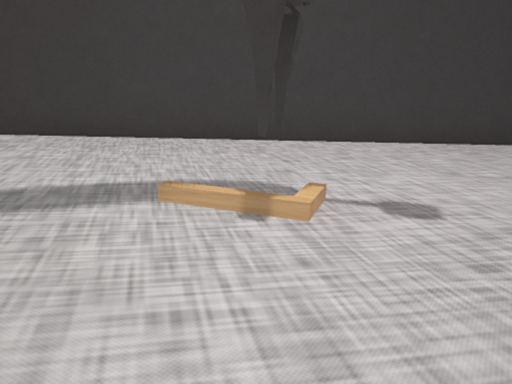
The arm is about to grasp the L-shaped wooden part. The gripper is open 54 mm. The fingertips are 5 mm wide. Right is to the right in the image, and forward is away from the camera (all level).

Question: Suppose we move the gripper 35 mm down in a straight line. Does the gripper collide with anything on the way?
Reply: No
